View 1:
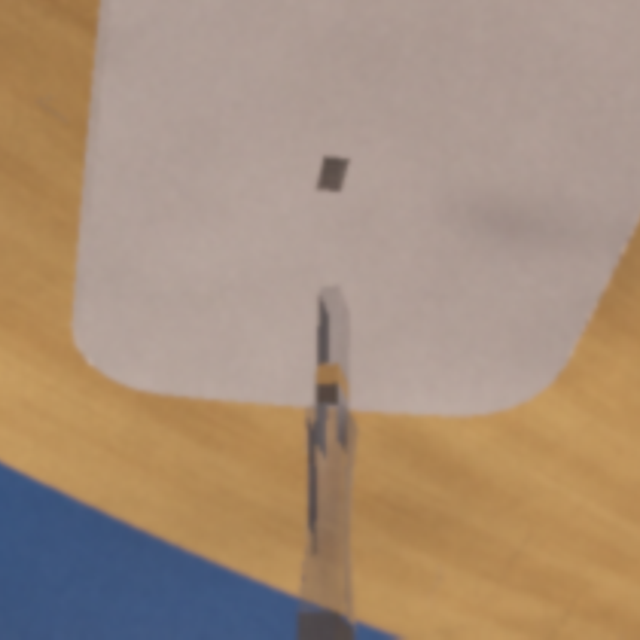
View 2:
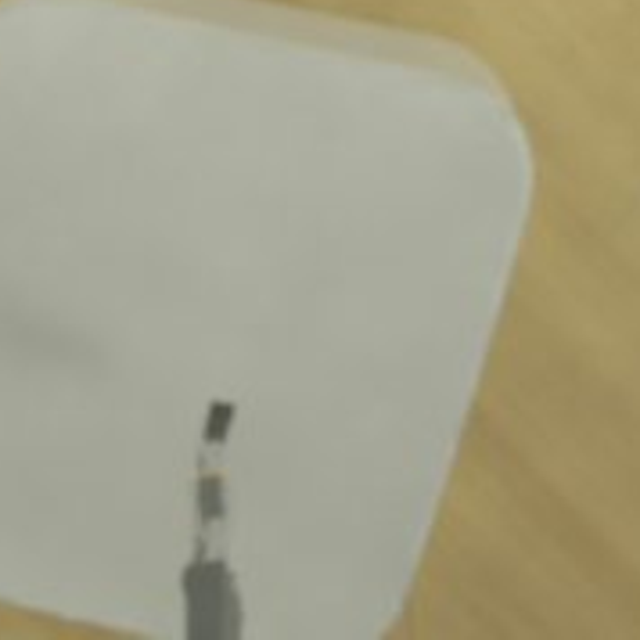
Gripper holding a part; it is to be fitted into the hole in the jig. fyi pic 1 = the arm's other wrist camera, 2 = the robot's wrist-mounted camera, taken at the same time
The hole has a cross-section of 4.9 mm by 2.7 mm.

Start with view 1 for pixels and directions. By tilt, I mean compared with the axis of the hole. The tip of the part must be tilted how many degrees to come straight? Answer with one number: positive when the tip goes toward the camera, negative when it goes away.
-7.7°
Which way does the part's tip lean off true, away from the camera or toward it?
Toward
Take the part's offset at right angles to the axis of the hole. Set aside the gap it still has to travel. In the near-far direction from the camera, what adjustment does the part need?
Move it nearer the camera.
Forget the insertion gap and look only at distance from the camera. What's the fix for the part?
Move it toward the camera.
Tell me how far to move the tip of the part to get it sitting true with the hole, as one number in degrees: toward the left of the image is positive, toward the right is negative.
4.1°
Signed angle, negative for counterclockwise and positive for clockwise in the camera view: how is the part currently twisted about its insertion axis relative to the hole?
-24.5°
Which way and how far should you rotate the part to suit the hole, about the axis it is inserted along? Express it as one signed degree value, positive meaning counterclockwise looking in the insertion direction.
-24.5°
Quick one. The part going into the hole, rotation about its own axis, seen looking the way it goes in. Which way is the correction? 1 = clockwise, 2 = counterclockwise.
1
